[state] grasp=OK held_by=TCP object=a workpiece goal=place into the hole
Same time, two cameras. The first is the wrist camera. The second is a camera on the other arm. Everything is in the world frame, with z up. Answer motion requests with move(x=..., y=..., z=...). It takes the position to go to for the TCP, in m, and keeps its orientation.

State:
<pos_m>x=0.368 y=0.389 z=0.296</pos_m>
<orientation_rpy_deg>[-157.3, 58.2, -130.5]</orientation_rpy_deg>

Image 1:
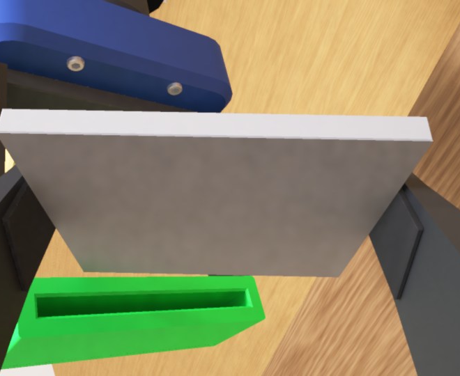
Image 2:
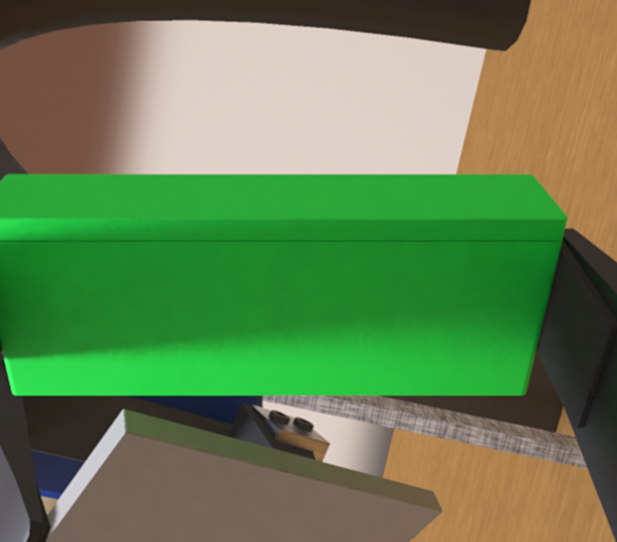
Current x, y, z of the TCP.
x=0.368 y=0.389 z=0.296
